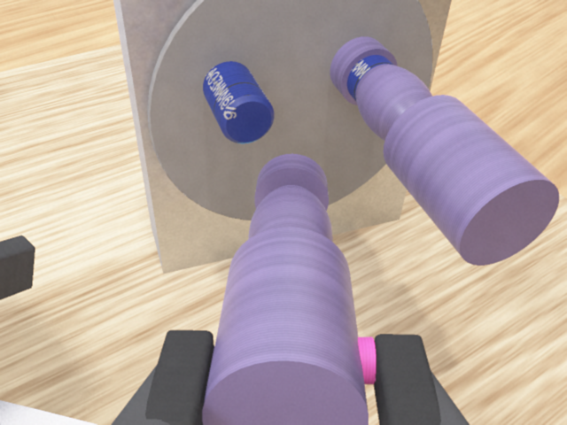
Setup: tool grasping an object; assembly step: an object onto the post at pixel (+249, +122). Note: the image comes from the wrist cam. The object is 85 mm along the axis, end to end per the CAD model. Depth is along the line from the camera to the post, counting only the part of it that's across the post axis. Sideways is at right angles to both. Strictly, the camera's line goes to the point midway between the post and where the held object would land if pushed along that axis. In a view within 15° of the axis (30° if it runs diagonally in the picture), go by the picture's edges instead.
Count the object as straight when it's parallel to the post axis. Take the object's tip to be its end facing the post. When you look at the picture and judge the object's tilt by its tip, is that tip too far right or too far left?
The tip is too far right.

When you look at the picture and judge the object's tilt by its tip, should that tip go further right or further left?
The tip should go further left.

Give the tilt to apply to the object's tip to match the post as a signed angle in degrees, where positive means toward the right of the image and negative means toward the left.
-14°

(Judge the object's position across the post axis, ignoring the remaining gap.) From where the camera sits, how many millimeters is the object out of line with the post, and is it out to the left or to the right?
2 mm, to the right

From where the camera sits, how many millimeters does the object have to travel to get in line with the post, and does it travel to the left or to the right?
2 mm, to the left

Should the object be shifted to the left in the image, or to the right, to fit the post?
It should be shifted to the left.

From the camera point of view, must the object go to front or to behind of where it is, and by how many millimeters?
To front, 17 mm

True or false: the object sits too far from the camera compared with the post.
True

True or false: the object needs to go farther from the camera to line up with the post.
False

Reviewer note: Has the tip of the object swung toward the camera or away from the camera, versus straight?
The tip has swung 21° away from the camera.
